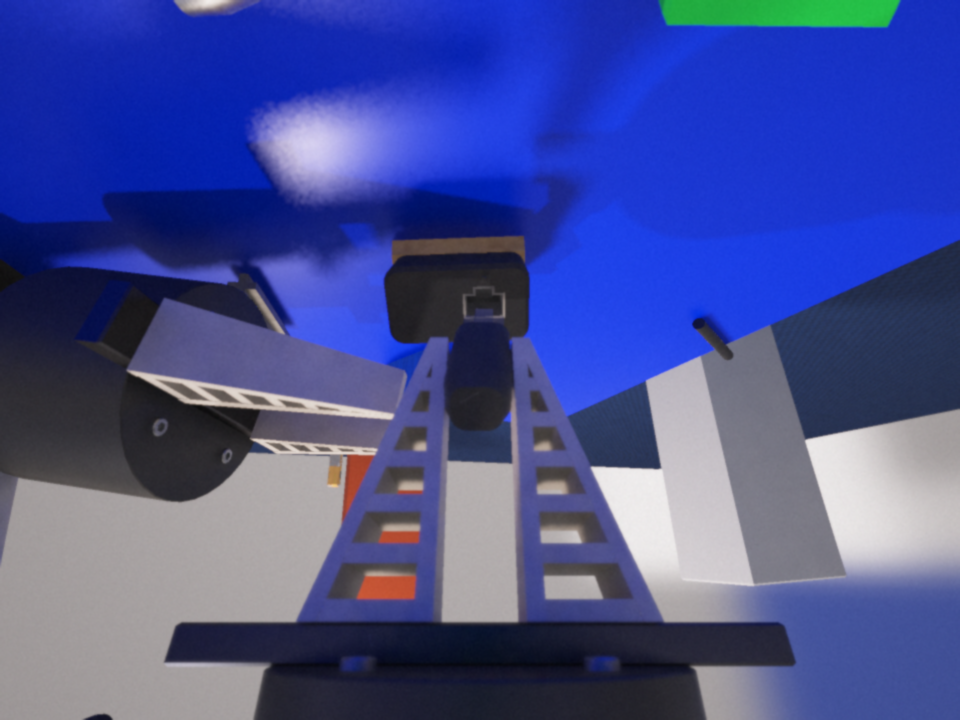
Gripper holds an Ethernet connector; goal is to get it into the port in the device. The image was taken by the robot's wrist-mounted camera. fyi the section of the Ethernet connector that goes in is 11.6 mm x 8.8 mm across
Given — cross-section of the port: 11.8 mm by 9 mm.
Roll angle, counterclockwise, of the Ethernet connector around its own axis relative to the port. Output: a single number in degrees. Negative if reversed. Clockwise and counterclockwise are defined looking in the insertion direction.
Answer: -2
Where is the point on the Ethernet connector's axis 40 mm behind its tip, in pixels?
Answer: [478, 391]
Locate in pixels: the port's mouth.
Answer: [484, 305]
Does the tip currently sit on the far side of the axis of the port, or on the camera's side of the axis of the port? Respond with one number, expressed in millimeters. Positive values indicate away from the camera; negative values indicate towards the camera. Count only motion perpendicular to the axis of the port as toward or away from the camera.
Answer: 3.1
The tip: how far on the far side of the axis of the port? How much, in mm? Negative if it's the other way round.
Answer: 3.1
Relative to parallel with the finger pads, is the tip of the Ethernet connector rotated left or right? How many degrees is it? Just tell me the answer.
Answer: Right, 2°
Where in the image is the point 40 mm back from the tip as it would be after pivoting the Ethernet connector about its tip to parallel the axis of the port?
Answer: [486, 389]
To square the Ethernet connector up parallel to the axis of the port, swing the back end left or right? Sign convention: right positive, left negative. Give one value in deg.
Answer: 3
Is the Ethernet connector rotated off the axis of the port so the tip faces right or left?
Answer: Right
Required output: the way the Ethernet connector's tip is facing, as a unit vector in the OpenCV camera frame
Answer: [0.04, -0.42, 0.91]
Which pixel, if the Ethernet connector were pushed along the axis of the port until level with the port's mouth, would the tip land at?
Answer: [483, 315]
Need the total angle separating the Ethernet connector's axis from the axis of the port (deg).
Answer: 3°
